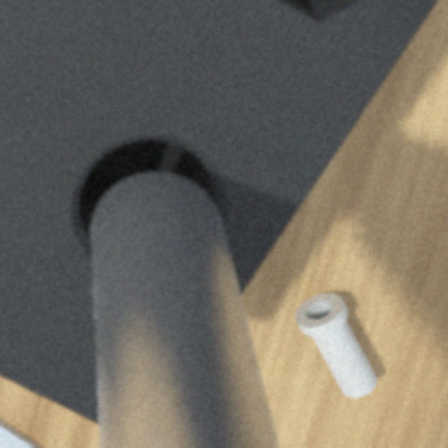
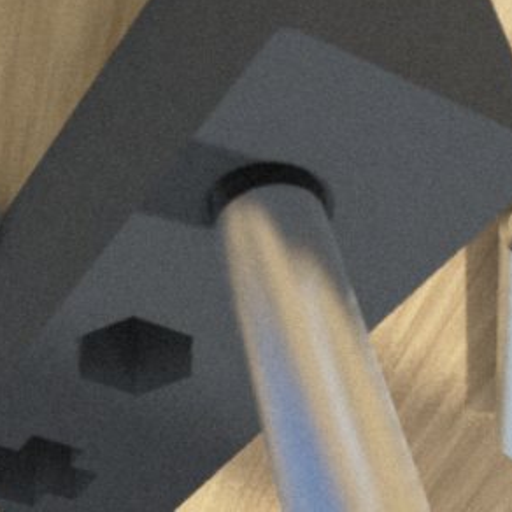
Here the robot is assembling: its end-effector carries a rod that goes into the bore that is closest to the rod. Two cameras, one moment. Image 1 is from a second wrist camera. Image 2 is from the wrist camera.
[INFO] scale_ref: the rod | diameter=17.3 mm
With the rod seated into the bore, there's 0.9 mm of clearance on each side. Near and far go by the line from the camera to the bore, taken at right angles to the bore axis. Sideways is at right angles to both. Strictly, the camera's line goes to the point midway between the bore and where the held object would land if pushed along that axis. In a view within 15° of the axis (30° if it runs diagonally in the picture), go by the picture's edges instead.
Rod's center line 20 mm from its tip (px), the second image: (297, 318)
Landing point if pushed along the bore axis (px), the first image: (151, 217)
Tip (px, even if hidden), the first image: (155, 225)
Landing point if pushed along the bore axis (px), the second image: (265, 203)
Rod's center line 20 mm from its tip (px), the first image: (166, 299)
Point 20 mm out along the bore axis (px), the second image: (278, 310)
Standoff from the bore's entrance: 3 mm
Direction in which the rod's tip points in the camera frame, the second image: [-0.14, -0.64, 0.76]
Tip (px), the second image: (266, 215)
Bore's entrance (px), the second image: (266, 209)
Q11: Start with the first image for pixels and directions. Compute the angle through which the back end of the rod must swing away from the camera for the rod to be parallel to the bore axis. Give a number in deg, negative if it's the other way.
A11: +3
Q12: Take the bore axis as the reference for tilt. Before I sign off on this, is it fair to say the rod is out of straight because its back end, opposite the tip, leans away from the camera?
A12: No
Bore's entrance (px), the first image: (149, 208)
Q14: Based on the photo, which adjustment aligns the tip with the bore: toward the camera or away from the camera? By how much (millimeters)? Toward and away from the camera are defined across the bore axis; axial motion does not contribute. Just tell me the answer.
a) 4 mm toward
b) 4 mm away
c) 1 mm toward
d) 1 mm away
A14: c
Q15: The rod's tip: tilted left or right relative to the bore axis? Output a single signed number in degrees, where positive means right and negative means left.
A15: +7
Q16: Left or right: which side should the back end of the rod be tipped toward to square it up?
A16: Right
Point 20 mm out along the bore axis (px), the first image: (181, 279)
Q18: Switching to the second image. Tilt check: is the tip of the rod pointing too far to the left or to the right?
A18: left
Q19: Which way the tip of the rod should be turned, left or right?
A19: It should be turned to the right.
